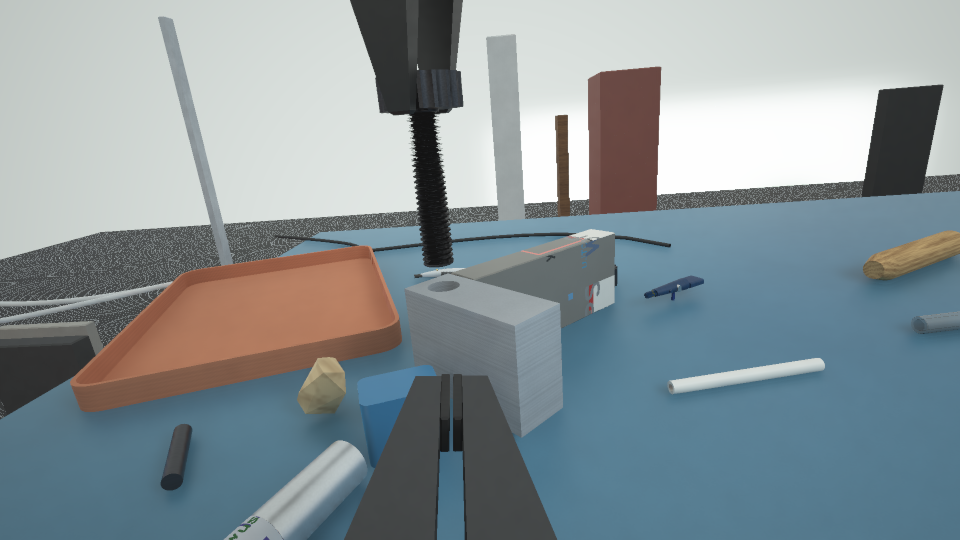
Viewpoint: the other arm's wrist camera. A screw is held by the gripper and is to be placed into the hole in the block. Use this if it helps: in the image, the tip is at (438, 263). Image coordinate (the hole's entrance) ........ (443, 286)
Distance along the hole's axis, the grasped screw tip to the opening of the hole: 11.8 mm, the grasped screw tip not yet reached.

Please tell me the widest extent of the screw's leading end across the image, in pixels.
29
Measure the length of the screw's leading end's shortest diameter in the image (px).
8
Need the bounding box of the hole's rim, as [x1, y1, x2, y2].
[427, 280, 459, 291]
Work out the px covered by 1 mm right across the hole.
2.0
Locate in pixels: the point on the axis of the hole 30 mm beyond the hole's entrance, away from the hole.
(437, 228)
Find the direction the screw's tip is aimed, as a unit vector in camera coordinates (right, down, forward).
[0.08, 0.95, 0.29]
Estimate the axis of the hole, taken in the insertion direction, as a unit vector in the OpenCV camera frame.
[0.08, 0.95, 0.30]
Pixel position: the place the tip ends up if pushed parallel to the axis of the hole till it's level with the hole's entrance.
(441, 285)
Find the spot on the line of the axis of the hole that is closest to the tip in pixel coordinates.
(441, 264)
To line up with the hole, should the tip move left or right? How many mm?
1.2 mm right
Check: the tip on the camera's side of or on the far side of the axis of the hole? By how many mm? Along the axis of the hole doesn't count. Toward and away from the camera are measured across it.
1.8 mm to the far side
